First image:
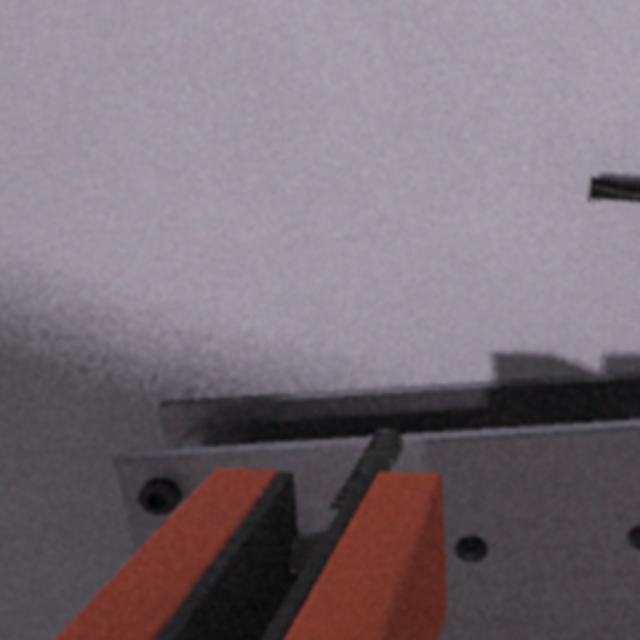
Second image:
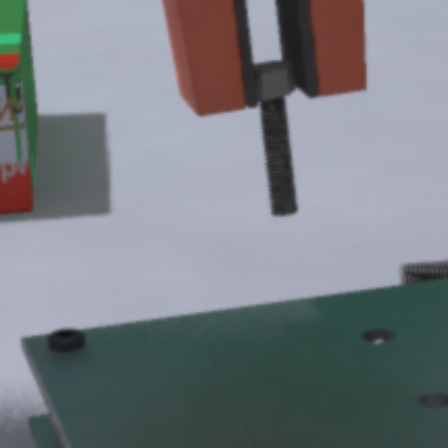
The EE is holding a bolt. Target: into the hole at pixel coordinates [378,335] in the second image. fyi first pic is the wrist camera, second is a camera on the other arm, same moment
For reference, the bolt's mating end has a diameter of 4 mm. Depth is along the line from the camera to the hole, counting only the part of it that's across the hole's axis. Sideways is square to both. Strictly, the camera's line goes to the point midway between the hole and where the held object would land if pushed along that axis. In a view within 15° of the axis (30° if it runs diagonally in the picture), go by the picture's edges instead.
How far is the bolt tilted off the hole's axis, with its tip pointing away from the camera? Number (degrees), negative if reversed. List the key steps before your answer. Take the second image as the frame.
If it were straight, the bolt would be seen about 72° from end-on
It's seen about 75° from end-on
Its tail end leans 75 - 72 = 3° further from the camera, so its tip points nearer to the camera
Final answer: -3

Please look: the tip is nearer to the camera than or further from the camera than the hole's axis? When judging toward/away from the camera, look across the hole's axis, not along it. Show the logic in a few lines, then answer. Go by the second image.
The second image: tip at (284, 213), hole at (378, 335)
The first image: tip at (388, 442), hole at (471, 549)
Let g be the gap along the axis, d the offset away from the second image's camera, and s the offset to the right in the second image
s ≈ -12.0 mm
In the second image it looks 17.5 mm out along the axis: 0.93 g + 0.37 d + 0.01 s = 17.5
In the first image it looks -9.6 mm out along the axis: 0.67 g - 0.74 d - 0.03 s = -9.6
Solving: g = 10.0 mm, d = 22.5 mm
Final answer: Further

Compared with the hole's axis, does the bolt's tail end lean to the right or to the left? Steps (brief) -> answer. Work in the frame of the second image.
Tip at (284, 213)
20 mm back along its center line: (268, 72)
If it were straight, that would be at (278, 73)
The difference has a component of 9.7 px to the left
At about 7.35 px/mm, that's 9.7 / 7.35 = 1.3 mm
Its tail end leans asin(1.3 / 20) = 4° that way, so its tip points to the right
Final answer: Left

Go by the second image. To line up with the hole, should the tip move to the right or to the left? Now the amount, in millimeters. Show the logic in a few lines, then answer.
Tip at (284, 213), hole at (378, 335)
Gap along the axis ≈ 10.1 mm
Pushed straight in, it lands at (287, 280)
Its miss has a component of 88.4 px to the left
Scale that way ≈ 7.37 px/mm
Offset = 88.4 / 7.37 = 12.0 mm
Final answer: Right, 12.0 mm
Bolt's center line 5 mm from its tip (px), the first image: (374, 466)
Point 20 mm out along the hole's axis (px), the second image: (374, 189)
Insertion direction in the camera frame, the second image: [0.07, 0.92, 0.38]
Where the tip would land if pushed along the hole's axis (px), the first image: (409, 394)

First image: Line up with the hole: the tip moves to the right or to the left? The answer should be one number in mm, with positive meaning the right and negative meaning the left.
14.4

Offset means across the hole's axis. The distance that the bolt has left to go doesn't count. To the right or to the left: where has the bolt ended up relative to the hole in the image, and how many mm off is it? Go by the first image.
To the left, 14.4 mm
